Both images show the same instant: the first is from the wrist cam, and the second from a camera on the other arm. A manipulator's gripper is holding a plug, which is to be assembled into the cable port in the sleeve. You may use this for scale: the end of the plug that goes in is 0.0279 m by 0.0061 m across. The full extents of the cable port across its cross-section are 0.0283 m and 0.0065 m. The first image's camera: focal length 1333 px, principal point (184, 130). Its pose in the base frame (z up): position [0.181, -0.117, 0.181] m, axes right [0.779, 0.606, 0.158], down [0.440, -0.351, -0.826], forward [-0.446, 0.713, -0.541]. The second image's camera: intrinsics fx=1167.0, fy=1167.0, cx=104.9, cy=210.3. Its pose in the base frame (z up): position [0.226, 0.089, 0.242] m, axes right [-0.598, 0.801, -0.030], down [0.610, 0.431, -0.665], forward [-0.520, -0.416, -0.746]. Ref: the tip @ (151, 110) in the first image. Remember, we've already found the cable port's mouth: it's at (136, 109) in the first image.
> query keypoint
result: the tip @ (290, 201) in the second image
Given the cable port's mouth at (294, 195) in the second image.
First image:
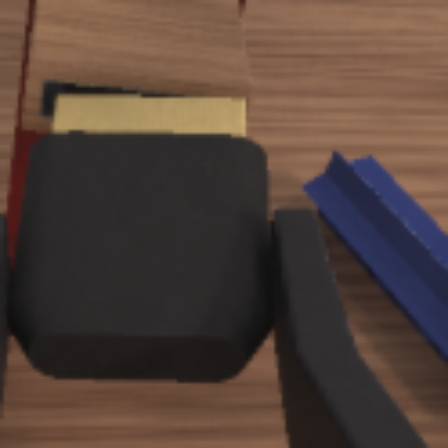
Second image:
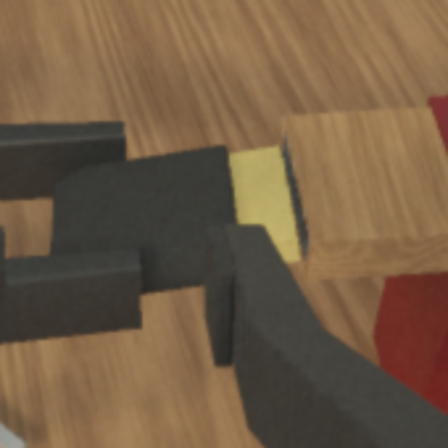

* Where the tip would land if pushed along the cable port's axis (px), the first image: (151, 106)
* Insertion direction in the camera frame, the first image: [-0.04, -0.55, 0.83]

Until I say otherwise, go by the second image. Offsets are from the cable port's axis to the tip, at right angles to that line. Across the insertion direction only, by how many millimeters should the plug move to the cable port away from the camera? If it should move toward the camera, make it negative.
+2.1 mm

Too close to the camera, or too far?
Too close.
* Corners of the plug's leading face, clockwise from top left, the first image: (56, 93), (245, 97), (243, 127), (59, 124)
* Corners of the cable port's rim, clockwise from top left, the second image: (284, 132), (309, 240), (305, 262), (282, 155)

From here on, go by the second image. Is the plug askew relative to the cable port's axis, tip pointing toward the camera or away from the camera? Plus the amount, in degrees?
8° toward

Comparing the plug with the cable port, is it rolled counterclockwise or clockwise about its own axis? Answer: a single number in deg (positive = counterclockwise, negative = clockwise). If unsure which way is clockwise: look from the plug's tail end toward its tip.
9

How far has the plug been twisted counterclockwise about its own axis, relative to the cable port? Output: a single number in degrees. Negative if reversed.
9
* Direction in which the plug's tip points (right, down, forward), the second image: [0.98, -0.15, -0.13]
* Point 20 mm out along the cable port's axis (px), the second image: (191, 201)
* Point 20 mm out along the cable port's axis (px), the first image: (137, 187)
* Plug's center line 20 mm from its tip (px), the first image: (145, 207)
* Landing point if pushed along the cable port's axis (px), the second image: (297, 200)
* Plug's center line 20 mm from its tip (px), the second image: (187, 216)

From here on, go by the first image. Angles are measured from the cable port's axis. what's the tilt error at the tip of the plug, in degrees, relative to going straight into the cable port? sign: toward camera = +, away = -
+9°

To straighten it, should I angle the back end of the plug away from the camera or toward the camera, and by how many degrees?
Toward the camera, 9 degrees
